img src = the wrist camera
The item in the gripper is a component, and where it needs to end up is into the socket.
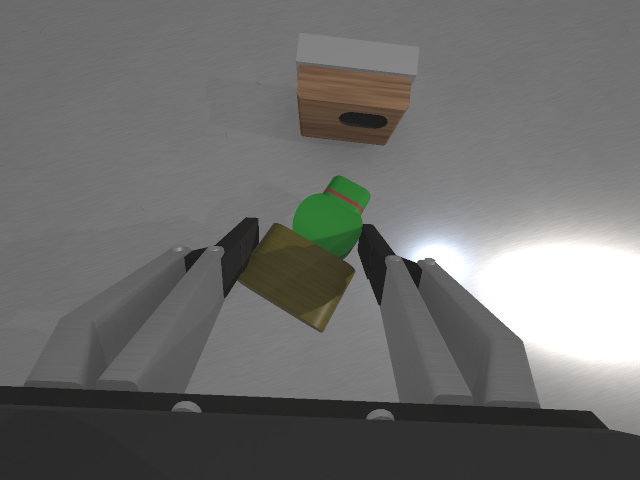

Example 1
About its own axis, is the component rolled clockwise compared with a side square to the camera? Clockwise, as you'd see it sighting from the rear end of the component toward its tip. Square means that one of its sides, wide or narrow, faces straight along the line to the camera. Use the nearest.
No
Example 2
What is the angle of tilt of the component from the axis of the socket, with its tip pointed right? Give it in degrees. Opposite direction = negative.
22.3
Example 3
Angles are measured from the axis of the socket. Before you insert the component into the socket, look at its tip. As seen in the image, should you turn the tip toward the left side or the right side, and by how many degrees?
The left side, 22.3 degrees
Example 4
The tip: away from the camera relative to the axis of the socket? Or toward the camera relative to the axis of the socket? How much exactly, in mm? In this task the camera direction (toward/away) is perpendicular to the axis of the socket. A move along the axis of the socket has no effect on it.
Away, 2.5 mm
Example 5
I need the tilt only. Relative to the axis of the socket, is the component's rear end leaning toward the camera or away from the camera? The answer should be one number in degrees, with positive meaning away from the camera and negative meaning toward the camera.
-19.5
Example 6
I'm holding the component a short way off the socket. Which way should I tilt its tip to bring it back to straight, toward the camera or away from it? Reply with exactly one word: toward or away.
toward
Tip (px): (352, 187)
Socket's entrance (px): (363, 120)
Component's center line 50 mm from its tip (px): (315, 246)
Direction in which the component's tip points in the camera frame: [0.50, -0.80, 0.34]
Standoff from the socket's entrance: 47.0 mm
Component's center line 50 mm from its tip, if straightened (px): (345, 260)
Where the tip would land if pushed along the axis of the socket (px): (358, 122)
